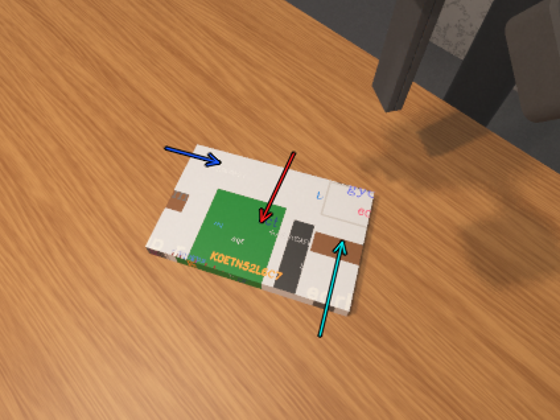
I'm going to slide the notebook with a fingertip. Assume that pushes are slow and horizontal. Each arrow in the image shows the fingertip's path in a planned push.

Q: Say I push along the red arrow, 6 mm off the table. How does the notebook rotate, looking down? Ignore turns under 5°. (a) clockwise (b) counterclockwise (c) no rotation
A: c
